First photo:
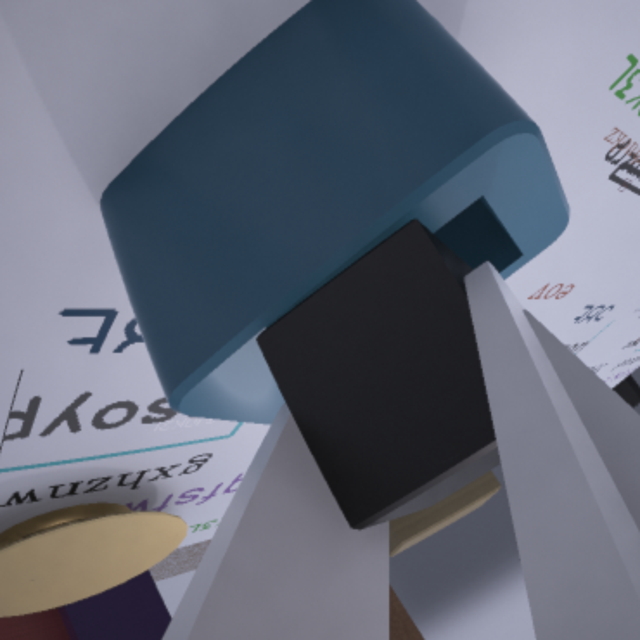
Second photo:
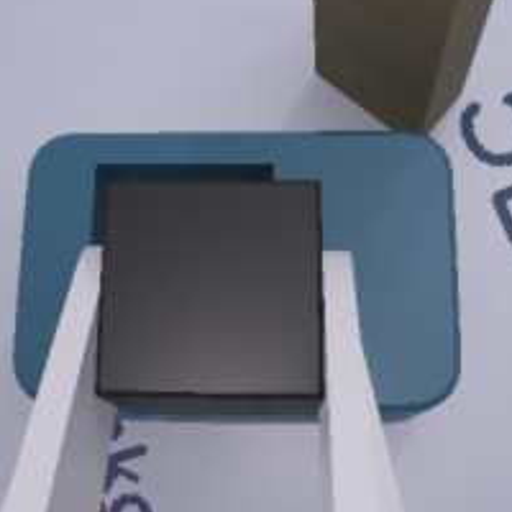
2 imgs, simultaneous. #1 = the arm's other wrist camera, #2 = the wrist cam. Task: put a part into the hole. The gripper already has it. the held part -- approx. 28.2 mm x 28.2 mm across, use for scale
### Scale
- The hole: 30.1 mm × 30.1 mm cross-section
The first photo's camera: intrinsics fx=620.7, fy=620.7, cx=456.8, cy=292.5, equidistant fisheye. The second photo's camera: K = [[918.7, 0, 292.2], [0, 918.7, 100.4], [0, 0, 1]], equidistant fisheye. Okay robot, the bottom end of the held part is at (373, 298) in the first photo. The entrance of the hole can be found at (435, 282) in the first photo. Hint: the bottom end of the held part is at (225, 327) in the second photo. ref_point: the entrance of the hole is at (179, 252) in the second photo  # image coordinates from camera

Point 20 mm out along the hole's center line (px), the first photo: (500, 377)
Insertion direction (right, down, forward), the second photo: [0.04, 0.38, 0.92]
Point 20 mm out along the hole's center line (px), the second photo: (158, 220)
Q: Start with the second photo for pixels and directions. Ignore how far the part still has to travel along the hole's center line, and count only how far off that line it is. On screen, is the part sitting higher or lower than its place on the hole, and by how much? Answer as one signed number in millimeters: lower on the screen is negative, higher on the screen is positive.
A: -12.4 mm
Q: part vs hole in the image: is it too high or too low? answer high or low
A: low
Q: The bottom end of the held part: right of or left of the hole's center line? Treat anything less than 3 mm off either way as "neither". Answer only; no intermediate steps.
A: Right
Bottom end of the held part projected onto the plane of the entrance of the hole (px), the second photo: (225, 328)
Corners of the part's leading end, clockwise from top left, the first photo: (260, 333), (411, 219), (468, 269), (345, 355)
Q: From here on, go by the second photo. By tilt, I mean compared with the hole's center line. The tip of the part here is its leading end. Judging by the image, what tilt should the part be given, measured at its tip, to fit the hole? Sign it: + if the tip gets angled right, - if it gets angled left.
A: 3°
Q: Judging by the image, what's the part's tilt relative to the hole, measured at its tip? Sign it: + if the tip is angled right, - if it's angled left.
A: -3°
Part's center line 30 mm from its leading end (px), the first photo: (473, 468)
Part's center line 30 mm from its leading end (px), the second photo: (210, 286)
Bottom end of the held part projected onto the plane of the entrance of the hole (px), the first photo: (370, 292)
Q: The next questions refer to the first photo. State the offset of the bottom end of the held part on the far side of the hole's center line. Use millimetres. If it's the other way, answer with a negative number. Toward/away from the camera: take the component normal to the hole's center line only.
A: -10.8
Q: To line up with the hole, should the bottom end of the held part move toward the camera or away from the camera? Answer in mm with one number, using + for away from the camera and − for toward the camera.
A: 10.8
